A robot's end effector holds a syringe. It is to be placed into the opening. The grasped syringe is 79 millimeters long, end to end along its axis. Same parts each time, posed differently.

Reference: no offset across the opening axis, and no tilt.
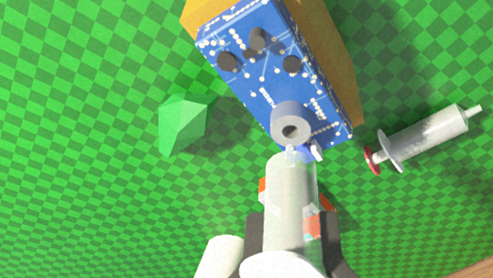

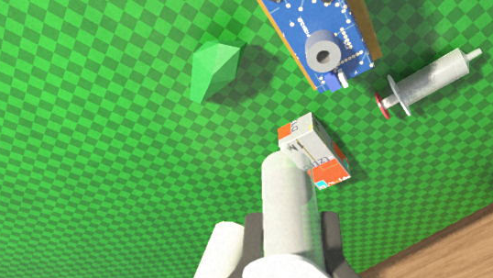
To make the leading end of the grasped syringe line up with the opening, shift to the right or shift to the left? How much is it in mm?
right, 22 mm
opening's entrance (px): [323, 57]
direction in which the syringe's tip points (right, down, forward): [-0.07, -0.80, 0.59]
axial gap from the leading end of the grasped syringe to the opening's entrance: 61 mm

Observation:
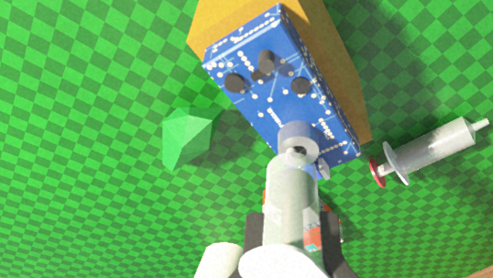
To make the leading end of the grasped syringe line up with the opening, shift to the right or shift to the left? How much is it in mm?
right, 3 mm
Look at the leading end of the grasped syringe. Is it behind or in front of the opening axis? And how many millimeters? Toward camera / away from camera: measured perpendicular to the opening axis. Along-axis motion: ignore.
in front, 2 mm
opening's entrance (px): [298, 152]
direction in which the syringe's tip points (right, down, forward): [-0.01, -0.75, 0.66]
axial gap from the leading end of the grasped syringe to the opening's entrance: 1 mm

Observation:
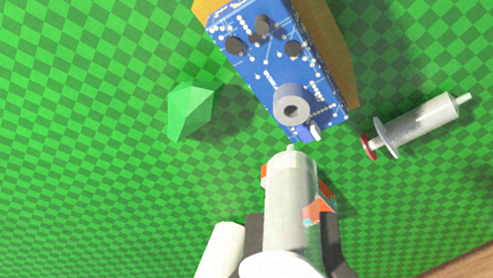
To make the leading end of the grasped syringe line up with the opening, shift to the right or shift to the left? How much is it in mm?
0 mm
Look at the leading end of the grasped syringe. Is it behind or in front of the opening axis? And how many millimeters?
in front, 4 mm
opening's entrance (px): [291, 111]
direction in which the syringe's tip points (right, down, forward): [-0.01, -0.79, 0.61]
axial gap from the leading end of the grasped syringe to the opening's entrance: 30 mm

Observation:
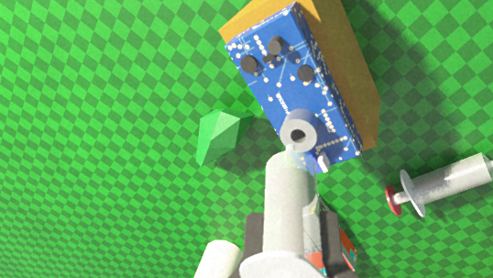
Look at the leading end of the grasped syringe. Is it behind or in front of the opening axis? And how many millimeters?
in front, 6 mm
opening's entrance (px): [298, 136]
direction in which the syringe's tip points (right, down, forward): [-0.02, -0.79, 0.61]
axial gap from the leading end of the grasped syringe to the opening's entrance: 20 mm

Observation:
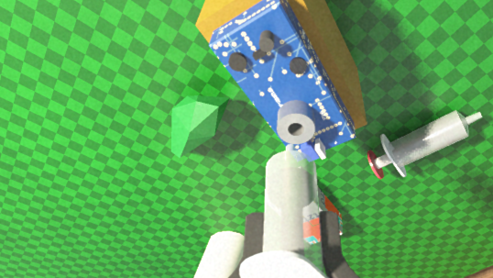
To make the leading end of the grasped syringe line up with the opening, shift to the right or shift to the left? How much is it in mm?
right, 2 mm
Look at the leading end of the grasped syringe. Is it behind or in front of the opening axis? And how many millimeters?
in front, 5 mm
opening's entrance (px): [295, 129]
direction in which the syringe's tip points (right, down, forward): [-0.02, -0.79, 0.61]
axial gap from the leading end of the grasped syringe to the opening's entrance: 19 mm
